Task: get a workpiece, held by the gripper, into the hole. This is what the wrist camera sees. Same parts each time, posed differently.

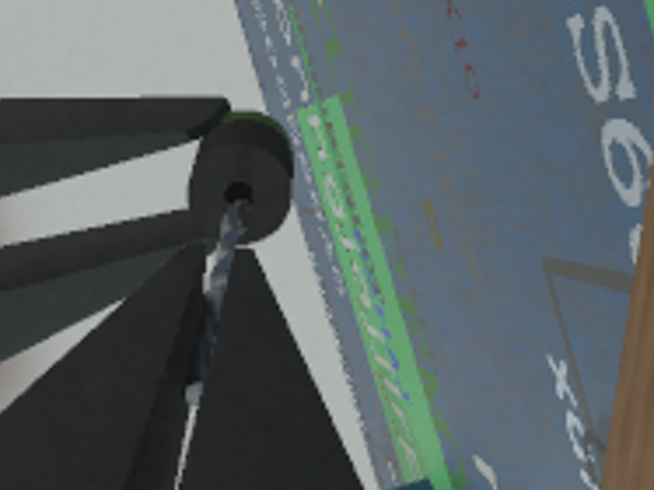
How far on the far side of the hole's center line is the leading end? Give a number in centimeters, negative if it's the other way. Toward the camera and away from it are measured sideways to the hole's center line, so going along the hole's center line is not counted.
+0.15
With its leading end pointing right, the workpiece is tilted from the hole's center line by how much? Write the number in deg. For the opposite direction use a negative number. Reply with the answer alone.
+1
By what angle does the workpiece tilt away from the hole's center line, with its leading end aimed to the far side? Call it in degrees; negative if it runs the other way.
-4
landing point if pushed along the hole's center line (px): [238, 204]
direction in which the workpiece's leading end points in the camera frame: [0.07, -0.39, 0.92]

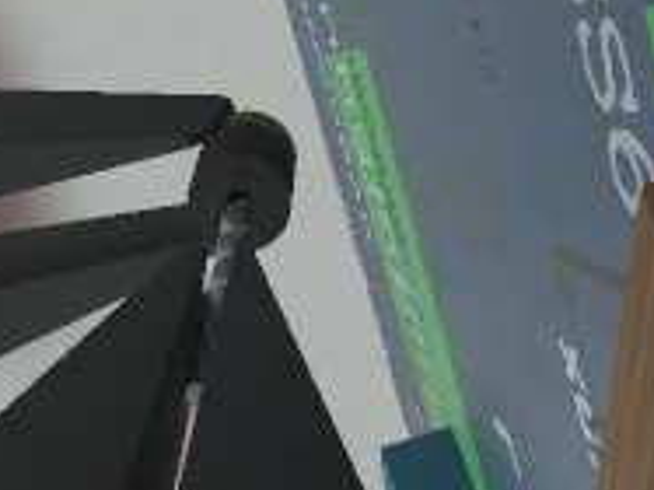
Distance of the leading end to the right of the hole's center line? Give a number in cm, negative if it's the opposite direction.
0.00
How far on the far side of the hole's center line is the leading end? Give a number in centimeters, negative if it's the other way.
0.00
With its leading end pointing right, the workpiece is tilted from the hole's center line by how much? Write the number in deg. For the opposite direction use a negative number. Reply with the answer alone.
0
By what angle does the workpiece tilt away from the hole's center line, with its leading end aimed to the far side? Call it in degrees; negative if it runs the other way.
0
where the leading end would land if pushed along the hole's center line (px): [238, 204]
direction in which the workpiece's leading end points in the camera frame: [0.07, -0.39, 0.92]

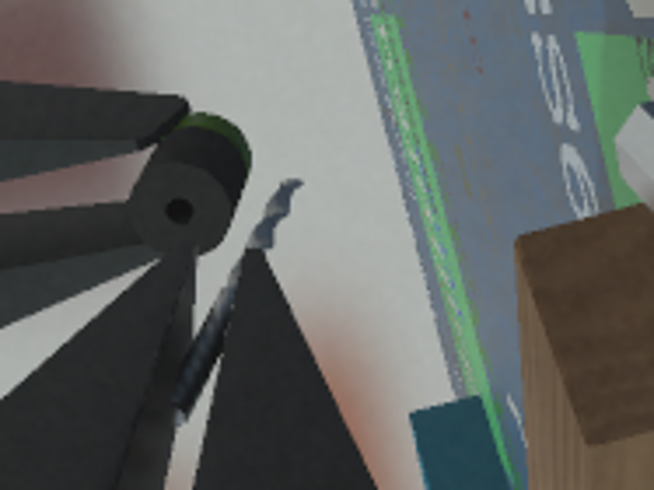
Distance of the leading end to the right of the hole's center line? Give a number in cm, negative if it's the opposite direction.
+1.45
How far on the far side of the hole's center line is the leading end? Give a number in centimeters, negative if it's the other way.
-1.14
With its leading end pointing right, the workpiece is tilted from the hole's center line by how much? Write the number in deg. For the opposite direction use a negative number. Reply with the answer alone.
+5
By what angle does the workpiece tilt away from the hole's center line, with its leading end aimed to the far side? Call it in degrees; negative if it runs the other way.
-7
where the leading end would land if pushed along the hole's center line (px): [291, 182]
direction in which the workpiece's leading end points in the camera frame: [0.26, -0.50, 0.83]

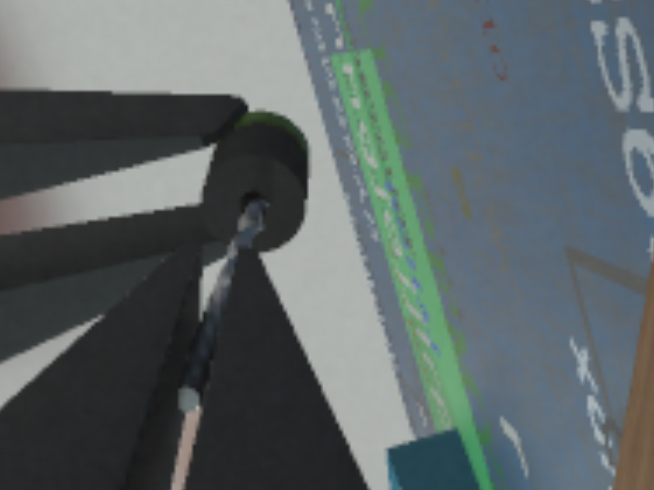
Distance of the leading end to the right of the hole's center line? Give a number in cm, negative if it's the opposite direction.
+0.11
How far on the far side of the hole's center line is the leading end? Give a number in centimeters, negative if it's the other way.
-0.06
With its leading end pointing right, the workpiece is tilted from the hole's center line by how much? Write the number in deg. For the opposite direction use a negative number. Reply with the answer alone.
+4
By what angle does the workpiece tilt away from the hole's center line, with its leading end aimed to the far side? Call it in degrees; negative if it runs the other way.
-2
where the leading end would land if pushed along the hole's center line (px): [260, 202]
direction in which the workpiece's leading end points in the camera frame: [0.15, -0.41, 0.90]

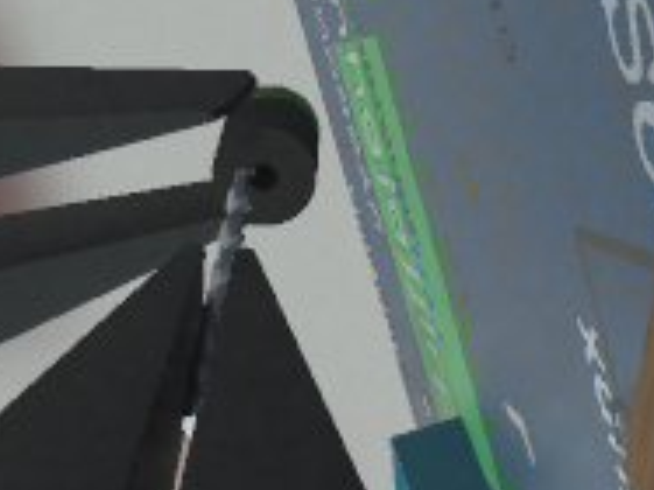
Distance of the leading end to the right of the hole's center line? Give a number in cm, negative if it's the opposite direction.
-0.29
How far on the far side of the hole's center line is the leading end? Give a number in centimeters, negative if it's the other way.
-0.11
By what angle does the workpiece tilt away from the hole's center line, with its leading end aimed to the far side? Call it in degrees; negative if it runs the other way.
-10
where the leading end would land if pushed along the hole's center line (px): [246, 167]
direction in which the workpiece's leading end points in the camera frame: [0.09, -0.54, 0.83]

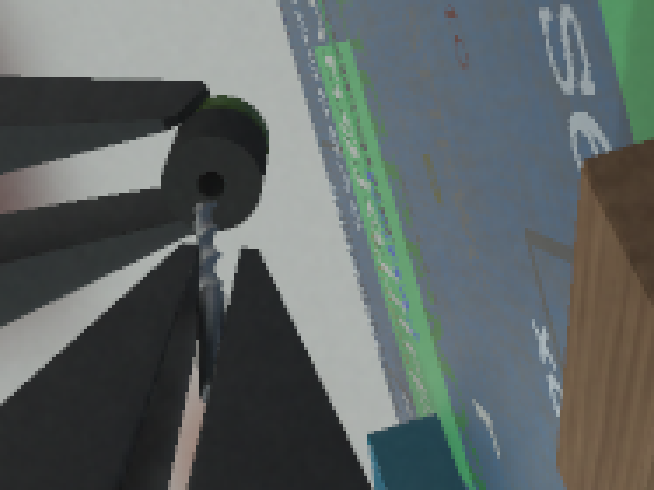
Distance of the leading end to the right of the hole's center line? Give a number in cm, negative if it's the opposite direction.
0.00
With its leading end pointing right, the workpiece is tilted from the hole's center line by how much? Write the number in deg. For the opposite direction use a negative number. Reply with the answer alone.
-7
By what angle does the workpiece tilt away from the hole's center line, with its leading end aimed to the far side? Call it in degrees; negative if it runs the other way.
+2
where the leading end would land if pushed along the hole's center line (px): [211, 184]
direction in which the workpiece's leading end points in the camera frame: [-0.05, -0.39, 0.92]

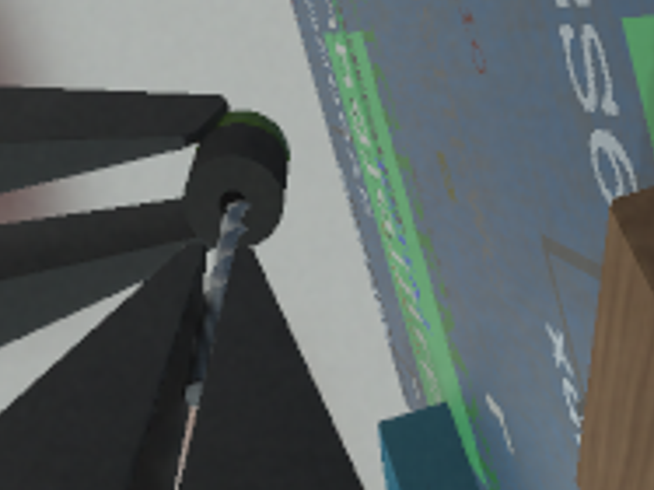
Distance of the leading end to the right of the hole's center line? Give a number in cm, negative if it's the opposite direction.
+0.09
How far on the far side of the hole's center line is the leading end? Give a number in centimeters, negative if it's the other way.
-0.32
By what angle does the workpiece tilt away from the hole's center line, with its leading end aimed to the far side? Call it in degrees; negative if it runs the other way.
+1
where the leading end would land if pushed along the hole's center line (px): [242, 186]
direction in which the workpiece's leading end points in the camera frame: [0.07, -0.39, 0.92]

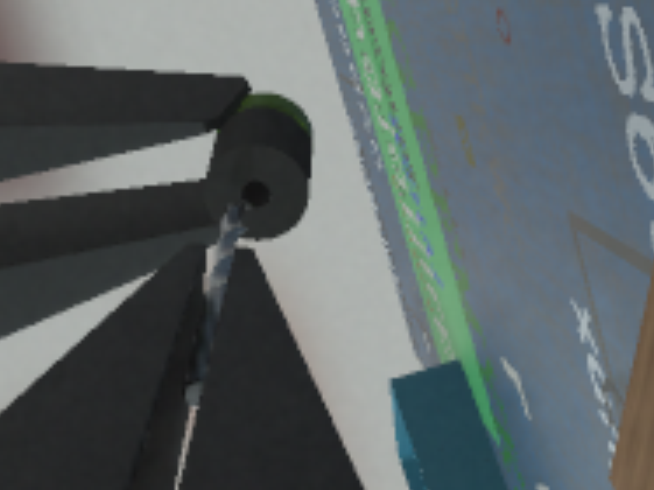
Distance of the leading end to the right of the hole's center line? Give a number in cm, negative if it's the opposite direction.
-0.24
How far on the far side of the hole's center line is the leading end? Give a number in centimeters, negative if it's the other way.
+0.19
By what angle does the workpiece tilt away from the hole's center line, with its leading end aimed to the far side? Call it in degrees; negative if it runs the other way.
+4
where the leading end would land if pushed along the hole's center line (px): [239, 201]
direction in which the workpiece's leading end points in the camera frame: [0.07, -0.39, 0.92]
